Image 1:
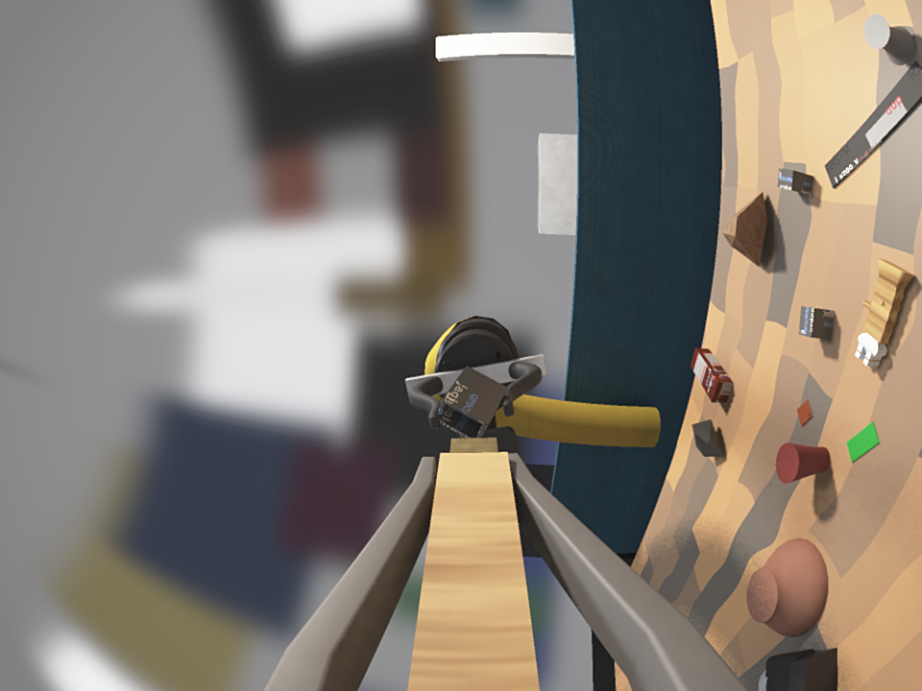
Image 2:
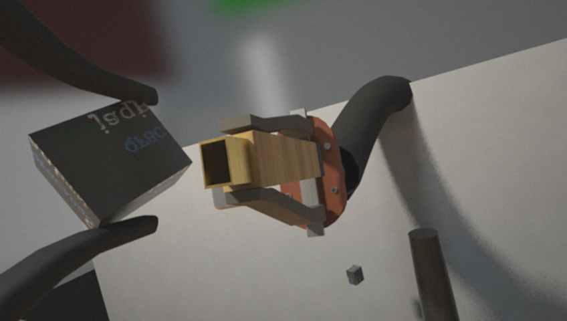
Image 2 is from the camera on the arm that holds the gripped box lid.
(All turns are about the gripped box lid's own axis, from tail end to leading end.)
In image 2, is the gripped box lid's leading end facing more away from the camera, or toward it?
away
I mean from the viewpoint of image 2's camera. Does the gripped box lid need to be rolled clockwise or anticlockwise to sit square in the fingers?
clockwise
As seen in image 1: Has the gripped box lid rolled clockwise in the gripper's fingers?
yes
